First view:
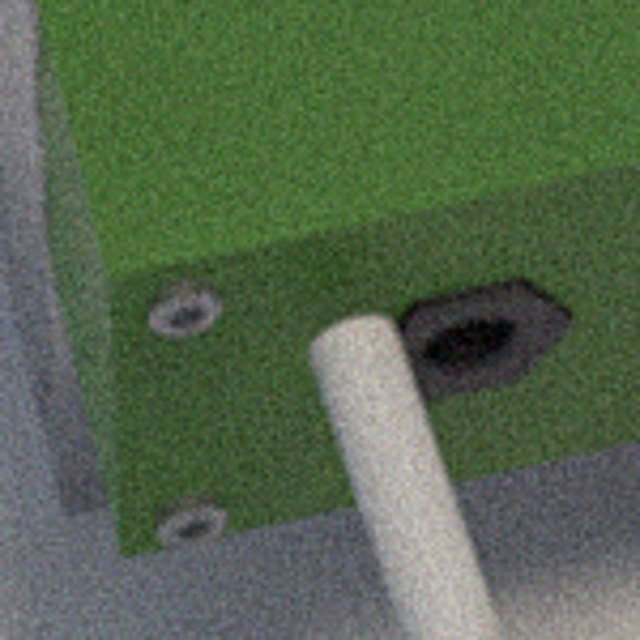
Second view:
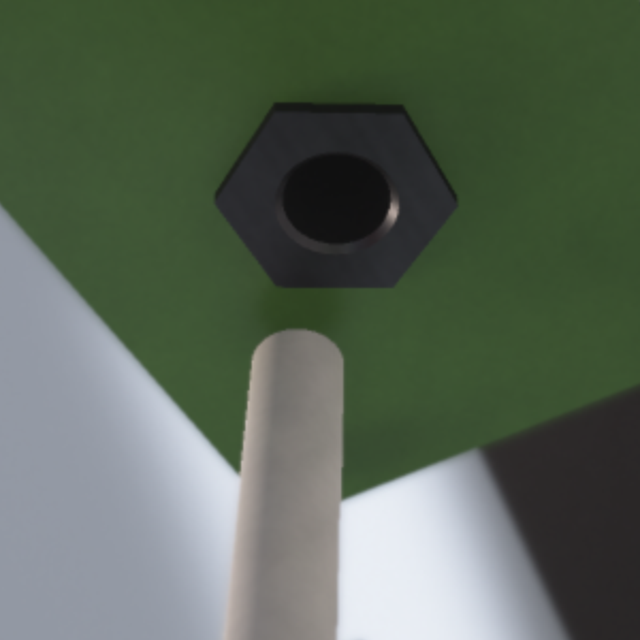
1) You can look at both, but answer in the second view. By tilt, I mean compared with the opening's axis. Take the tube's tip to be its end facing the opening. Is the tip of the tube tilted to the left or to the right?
The tip is tilted to the right.
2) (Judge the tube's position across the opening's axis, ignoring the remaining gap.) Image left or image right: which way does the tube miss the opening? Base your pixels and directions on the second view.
Image left
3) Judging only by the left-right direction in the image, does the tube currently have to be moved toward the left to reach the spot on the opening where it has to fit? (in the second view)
No
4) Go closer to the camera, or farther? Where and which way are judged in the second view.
Closer.
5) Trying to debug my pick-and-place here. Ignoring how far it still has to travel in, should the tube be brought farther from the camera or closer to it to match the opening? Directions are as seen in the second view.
Closer
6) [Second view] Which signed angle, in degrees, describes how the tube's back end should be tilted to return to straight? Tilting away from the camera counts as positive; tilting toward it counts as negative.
+2°
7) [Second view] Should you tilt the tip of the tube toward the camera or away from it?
toward
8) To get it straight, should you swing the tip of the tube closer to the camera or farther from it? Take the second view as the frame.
closer
